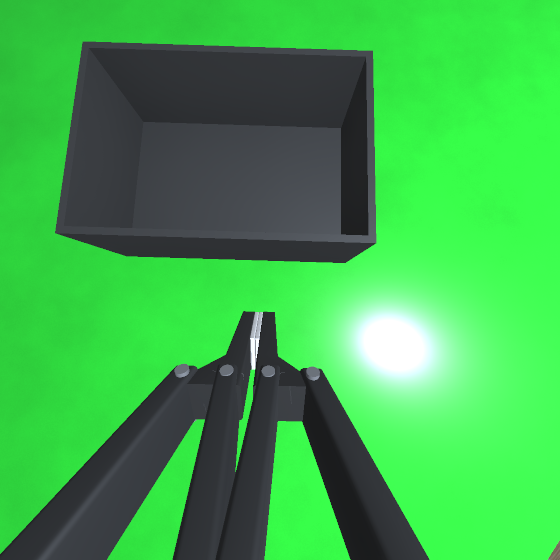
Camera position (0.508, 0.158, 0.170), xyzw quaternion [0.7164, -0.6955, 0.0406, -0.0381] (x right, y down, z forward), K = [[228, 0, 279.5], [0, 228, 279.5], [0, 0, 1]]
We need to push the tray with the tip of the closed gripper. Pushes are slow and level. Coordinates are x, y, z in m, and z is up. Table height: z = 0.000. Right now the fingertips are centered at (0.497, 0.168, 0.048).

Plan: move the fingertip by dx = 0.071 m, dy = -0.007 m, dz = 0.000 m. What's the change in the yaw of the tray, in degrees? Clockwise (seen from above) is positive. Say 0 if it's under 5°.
-13

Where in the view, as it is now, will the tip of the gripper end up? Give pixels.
(277, 197)

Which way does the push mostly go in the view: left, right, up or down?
up

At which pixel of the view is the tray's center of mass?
(234, 174)

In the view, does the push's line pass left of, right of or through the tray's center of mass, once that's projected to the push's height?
Right of it

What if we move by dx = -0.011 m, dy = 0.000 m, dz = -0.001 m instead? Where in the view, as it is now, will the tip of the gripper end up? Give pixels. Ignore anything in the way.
(258, 347)

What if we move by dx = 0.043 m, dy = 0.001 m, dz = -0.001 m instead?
(260, 246)
